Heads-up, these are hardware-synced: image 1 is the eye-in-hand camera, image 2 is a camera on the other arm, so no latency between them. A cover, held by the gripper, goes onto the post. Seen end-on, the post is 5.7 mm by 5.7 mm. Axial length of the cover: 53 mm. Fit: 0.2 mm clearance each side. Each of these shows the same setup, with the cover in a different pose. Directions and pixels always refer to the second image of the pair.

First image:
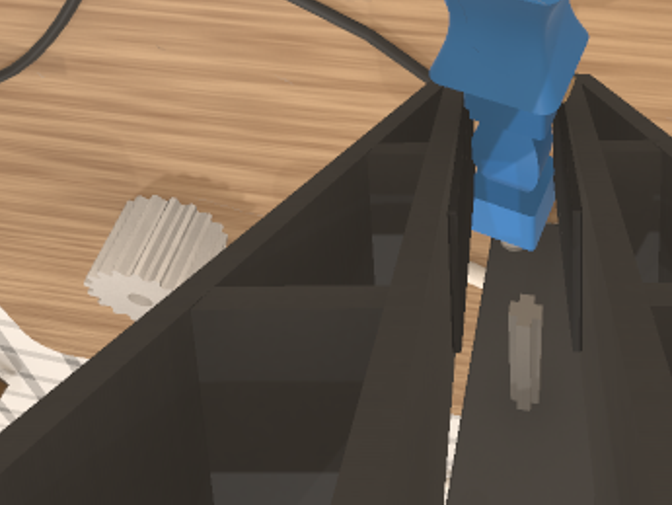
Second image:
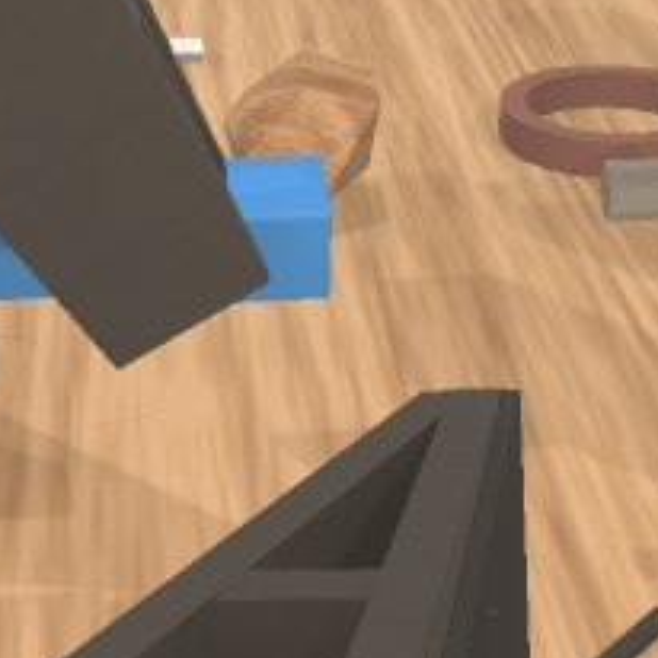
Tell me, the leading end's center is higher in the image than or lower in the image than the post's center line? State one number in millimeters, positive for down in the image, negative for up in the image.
2.2
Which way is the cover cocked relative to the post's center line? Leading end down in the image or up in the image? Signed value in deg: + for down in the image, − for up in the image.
0
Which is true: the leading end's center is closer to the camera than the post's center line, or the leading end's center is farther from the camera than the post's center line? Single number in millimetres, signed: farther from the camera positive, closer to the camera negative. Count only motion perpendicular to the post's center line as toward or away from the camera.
-1.3
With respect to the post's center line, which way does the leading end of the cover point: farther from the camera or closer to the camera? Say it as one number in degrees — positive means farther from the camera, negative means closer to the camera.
0
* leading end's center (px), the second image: (326, 225)
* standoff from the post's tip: 28.4 mm

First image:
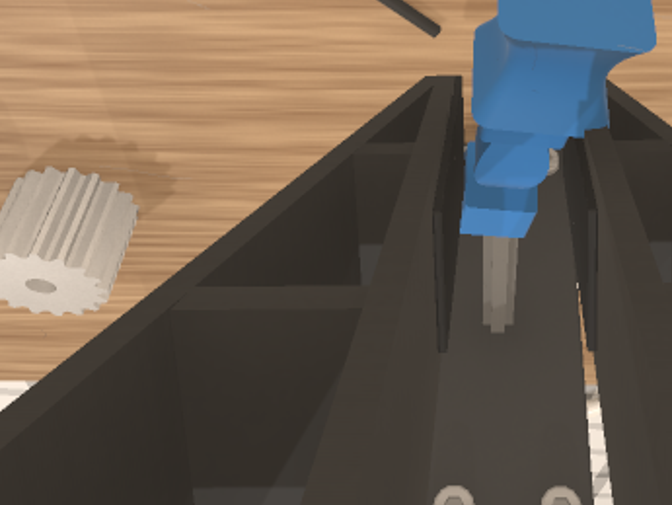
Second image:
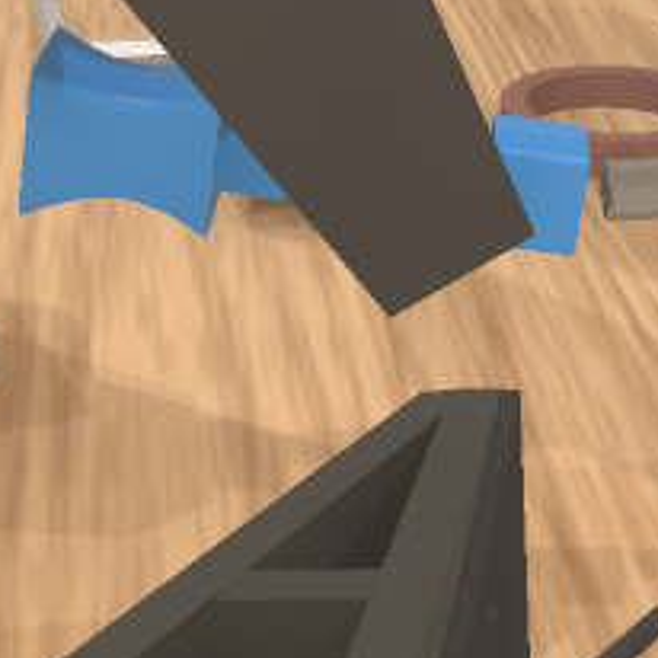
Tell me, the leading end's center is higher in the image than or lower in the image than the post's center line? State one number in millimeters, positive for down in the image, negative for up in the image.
-0.2
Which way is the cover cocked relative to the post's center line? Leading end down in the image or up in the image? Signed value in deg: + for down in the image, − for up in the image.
10
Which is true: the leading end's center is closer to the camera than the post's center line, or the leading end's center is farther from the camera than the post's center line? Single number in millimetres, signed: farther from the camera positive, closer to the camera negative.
-1.8
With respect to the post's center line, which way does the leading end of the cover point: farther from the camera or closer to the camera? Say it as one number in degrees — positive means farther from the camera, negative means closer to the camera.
-6
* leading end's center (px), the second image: (580, 190)
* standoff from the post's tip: 3.0 mm

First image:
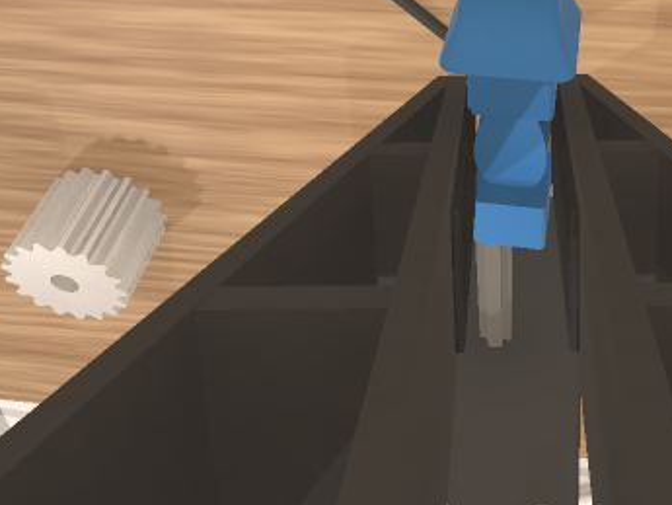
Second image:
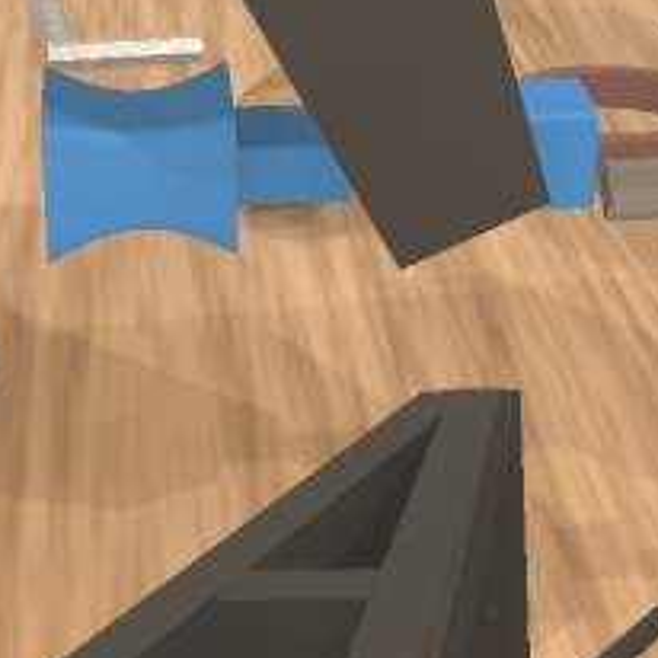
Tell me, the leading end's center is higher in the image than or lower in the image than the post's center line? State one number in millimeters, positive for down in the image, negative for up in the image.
-5.1
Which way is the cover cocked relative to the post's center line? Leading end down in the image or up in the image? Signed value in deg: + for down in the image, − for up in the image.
0
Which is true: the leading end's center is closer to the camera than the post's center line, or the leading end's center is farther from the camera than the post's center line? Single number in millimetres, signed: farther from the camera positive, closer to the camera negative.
1.6
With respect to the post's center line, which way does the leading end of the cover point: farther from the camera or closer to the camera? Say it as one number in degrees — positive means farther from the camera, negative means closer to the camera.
0
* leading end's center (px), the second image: (586, 141)
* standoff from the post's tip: 1.4 mm

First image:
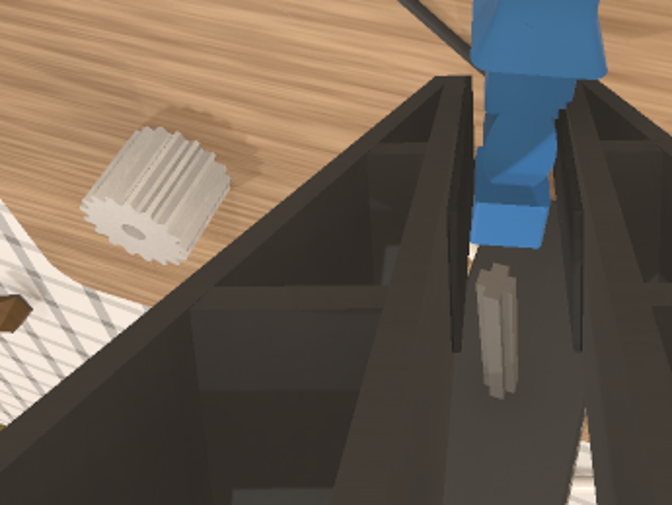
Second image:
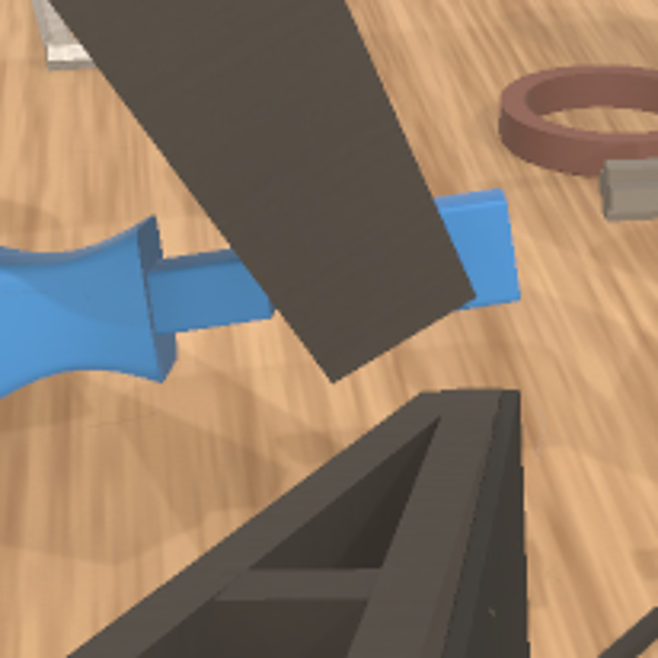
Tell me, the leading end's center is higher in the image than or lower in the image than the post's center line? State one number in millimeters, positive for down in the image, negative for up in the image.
4.8
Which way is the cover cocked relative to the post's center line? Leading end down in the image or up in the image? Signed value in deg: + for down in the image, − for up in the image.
-6
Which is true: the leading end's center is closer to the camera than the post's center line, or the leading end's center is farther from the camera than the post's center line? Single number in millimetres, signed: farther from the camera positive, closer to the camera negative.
2.1
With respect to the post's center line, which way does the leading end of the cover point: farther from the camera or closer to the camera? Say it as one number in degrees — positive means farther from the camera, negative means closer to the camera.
-8
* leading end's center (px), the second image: (511, 243)
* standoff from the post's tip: 9.5 mm
